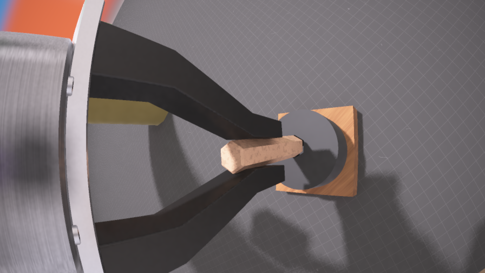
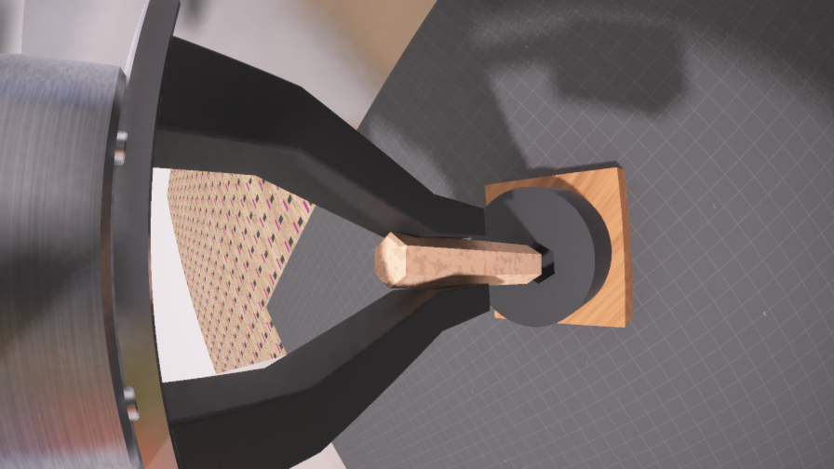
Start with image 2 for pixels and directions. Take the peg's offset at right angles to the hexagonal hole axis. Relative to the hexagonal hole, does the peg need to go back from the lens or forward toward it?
Forward toward the lens, 1.8 mm.
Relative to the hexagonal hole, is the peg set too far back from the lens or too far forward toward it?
Too far back from the lens, 1.8 mm.
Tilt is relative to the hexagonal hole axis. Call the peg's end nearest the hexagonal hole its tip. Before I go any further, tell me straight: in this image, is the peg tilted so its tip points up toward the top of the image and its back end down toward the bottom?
No
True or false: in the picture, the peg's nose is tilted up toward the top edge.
False
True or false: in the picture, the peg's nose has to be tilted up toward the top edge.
True
